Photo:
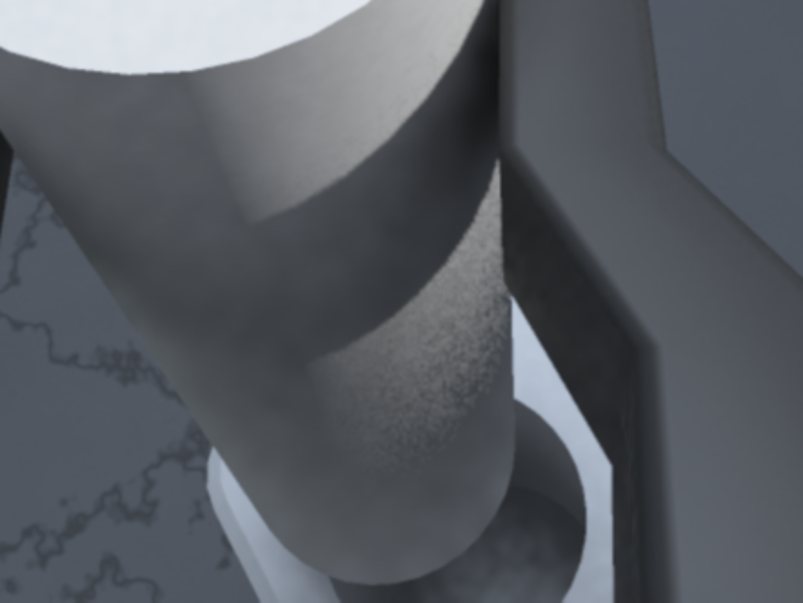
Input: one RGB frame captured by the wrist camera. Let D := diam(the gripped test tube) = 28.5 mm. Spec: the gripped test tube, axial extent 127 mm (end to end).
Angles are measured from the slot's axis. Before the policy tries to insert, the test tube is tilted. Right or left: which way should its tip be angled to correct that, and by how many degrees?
Right, 4 degrees
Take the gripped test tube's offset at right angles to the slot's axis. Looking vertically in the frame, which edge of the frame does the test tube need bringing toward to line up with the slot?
The bottom edge
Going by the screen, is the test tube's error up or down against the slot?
The error is up on the screen.
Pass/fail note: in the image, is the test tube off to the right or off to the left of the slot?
Off to the left
